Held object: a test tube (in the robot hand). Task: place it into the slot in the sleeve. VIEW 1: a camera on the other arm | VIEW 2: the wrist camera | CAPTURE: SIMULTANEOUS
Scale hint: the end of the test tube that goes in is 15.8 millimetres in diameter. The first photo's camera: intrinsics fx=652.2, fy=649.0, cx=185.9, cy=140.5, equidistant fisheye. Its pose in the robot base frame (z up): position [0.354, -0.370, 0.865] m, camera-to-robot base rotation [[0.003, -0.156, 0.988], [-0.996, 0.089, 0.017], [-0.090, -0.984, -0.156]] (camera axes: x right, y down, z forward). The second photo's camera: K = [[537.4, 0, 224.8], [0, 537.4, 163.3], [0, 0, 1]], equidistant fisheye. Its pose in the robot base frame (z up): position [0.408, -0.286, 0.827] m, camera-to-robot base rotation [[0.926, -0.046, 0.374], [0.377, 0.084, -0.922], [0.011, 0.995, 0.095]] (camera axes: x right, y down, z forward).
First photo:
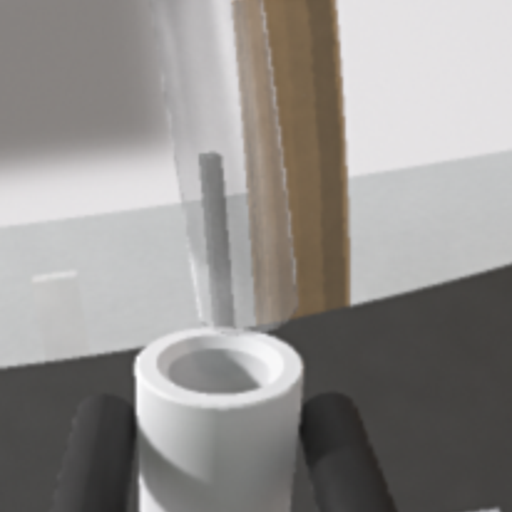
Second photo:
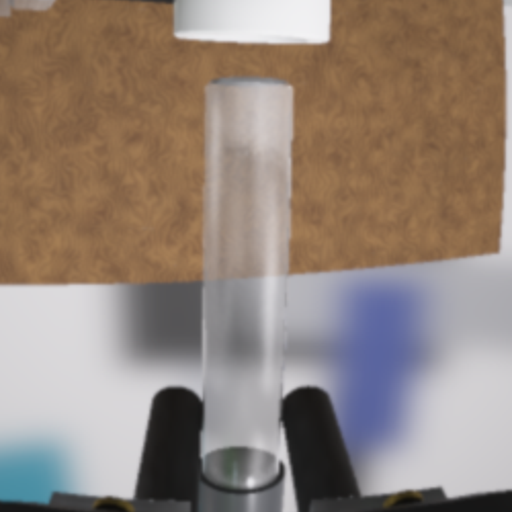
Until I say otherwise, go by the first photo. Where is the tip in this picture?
(249, 313)
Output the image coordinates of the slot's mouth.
(219, 362)
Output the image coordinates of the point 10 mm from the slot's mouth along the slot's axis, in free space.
(221, 306)
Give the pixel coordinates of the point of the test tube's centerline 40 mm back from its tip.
(215, 62)
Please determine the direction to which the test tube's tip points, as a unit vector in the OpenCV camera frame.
[0.15, 0.97, 0.20]
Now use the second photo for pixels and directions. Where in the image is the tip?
(248, 82)
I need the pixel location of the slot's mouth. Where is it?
(251, 38)
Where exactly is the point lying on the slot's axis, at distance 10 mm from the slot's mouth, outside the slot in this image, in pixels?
(249, 95)
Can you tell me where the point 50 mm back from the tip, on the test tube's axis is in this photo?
(244, 346)
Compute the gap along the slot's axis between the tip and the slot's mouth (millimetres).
7.8 mm
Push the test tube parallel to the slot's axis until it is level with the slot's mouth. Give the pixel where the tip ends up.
(250, 39)
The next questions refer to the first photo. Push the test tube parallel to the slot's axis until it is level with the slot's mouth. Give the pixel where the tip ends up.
(247, 356)
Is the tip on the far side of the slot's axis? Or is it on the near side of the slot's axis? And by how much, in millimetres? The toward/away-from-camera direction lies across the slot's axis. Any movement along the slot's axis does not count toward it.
far side, 2.3 mm
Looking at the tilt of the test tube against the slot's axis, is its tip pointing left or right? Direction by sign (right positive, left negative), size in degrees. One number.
8.5
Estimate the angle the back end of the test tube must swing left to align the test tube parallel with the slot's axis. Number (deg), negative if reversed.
-8.5
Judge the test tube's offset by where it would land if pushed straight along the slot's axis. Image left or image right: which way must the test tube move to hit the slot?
Image left
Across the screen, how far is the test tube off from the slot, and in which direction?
4.4 mm to the right
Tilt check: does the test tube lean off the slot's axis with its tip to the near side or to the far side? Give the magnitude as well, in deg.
far side, 3.3°
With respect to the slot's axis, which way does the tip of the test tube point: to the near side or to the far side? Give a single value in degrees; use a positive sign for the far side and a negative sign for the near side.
3.3
